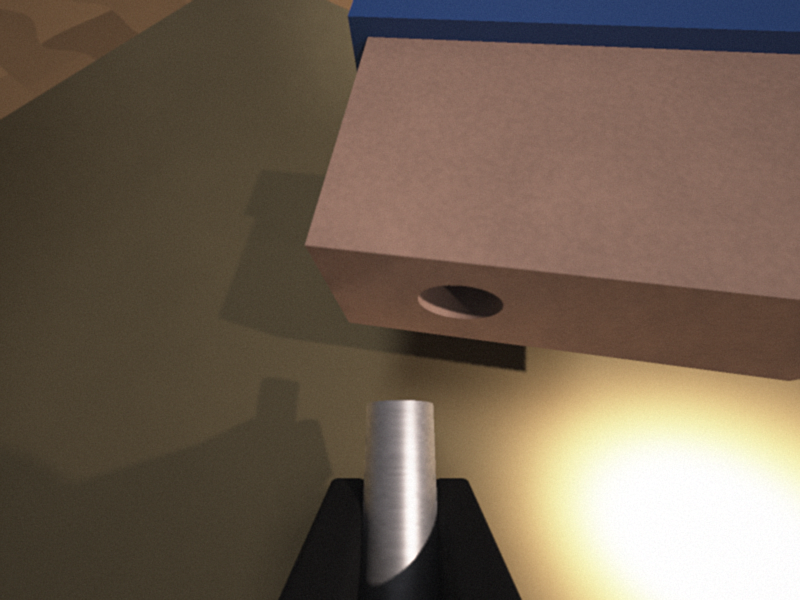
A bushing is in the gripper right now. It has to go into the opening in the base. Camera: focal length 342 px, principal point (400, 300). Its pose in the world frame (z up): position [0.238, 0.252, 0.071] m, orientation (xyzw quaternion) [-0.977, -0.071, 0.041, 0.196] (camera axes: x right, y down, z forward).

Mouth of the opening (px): (459, 303)
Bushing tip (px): (399, 404)
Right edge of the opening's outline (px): (502, 309)
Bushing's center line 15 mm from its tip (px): (399, 548)
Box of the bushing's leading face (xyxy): [366, 400, 433, 407]
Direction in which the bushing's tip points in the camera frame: [0.00, -0.92, 0.39]
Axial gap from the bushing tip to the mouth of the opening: 12 mm
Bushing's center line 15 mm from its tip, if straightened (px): (378, 546)
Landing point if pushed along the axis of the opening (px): (413, 311)
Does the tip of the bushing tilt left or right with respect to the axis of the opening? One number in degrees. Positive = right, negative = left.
-9
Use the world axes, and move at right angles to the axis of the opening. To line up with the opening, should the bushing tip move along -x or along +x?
+x
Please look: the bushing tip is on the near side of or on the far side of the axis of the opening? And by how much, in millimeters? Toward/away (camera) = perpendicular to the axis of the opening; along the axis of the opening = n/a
Far side, 5 mm
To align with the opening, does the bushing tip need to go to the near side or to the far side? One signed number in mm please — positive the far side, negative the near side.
-5
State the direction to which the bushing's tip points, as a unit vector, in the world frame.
[-0.15, 0.99, 0.00]
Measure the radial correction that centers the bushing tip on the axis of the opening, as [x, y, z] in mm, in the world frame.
[5.8, 0.0, 4.9]
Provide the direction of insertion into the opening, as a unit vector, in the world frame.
[0.00, 1.00, 0.00]
